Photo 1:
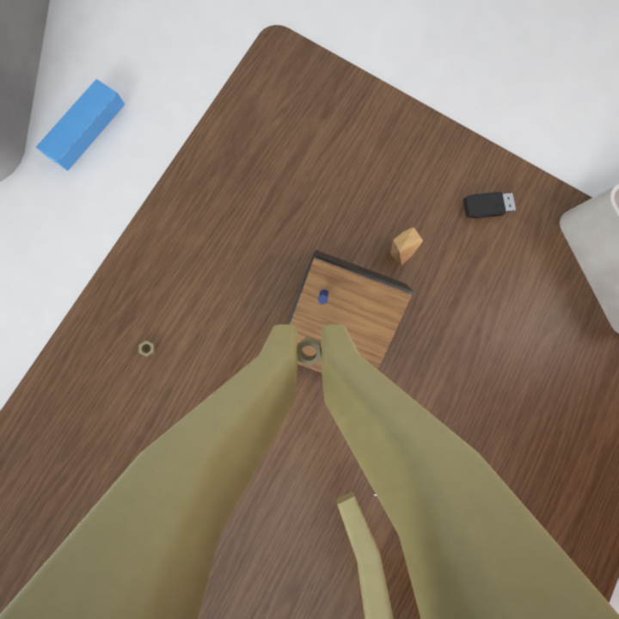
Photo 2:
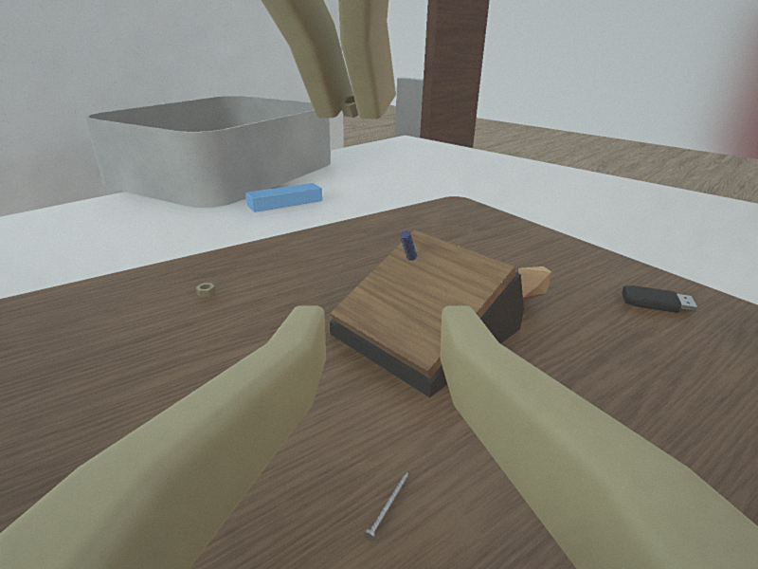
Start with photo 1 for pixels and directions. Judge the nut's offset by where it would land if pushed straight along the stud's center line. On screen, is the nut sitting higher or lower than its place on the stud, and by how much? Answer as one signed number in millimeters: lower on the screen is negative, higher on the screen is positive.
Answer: -4 mm
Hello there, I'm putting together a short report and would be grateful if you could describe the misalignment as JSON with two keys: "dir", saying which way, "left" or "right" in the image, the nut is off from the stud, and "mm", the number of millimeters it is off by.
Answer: {"dir": "left", "mm": 2}
